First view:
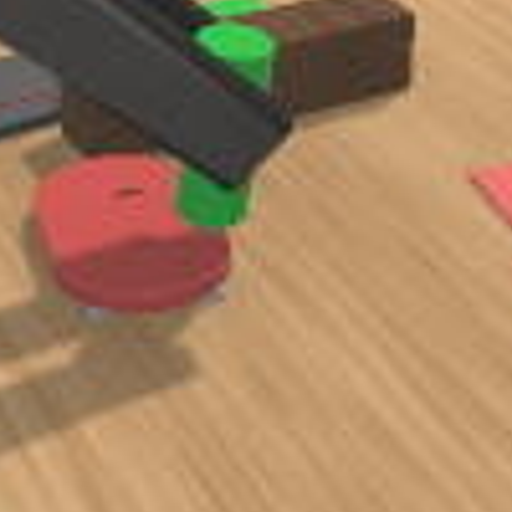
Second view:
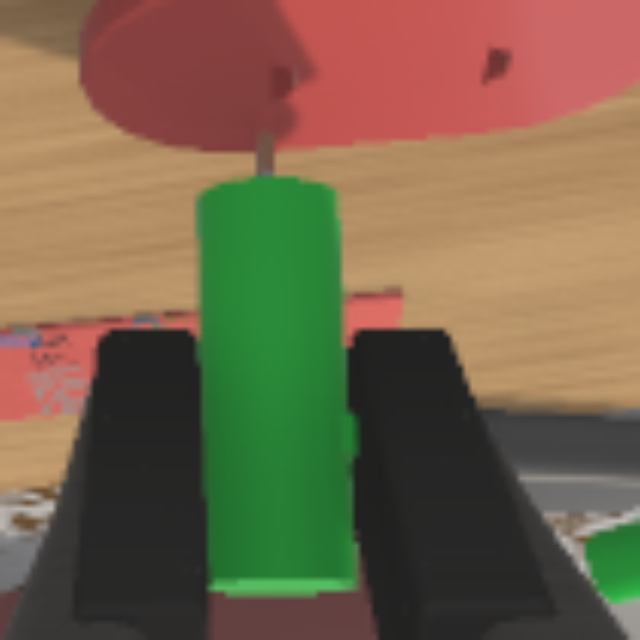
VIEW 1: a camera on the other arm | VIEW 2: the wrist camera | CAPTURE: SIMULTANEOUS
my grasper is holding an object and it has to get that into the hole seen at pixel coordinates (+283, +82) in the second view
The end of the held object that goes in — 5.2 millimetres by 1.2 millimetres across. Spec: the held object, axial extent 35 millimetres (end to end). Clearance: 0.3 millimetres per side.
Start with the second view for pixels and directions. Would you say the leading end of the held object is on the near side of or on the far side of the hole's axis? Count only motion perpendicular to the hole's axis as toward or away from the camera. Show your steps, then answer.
The second view: tip at (265, 140), hole at (283, 82)
The first view: tip at (207, 234), hole at (150, 241)
Let g be the gap along the axis, d the offset away from the second view's camera, and s the offset to the right in the second view
s ≈ -1.9 mm
In the second view it looks 4.5 mm out along the axis: 0.89 g + 0.46 d = 4.5
In the first view it looks 9.0 mm across the axis (right is positive): 0.96 d - 0.28 s = 9.0
Solving: g = 0.5 mm, d = 8.8 mm
=> Far side
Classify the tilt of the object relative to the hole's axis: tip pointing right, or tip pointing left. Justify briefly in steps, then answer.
Tip at (265, 140)
30 mm back along its center line: (277, 522)
If it were straight, that would be at (308, 511)
The difference has a component of 33.0 px left
At about 13.6 px/mm, that's 33.0 / 13.6 = 2.4 mm
Its back end leans asin(2.4 / 30) = 5° that way, so its tip points right
=> Right
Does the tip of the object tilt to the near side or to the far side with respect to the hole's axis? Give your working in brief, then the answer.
If it were straight, the object would be seen about 64° from end-on
It's seen about 71° from end-on
Its back end leans 71 - 64 = 7° to the far side, so its tip points to the near side
=> Near side
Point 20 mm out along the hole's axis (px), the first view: (147, 129)
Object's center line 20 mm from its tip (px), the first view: (223, 126)
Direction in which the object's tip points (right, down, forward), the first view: [-0.09, 0.81, 0.58]
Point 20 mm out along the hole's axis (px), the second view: (313, 330)
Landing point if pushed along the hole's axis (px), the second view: (264, 135)
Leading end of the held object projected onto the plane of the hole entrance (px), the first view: (207, 237)
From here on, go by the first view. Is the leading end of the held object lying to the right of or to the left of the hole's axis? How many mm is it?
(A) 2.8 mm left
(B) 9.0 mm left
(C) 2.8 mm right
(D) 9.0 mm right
D
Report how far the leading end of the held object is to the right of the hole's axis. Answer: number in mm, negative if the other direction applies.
9.0
